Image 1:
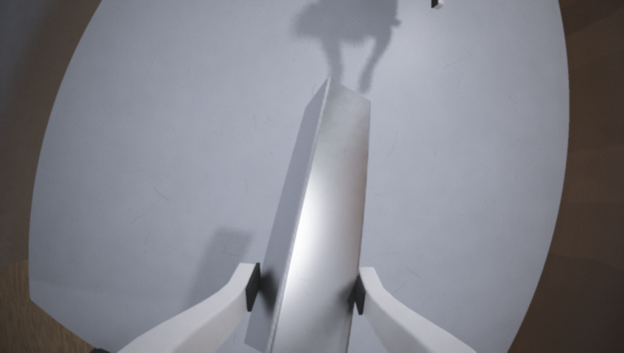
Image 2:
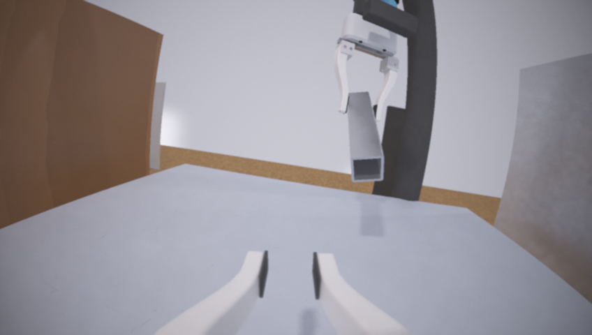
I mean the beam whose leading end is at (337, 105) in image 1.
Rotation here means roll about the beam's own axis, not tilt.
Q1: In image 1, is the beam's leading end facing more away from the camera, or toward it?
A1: Away
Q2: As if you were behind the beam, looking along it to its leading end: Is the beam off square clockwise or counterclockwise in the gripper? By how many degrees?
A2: 26 degrees clockwise
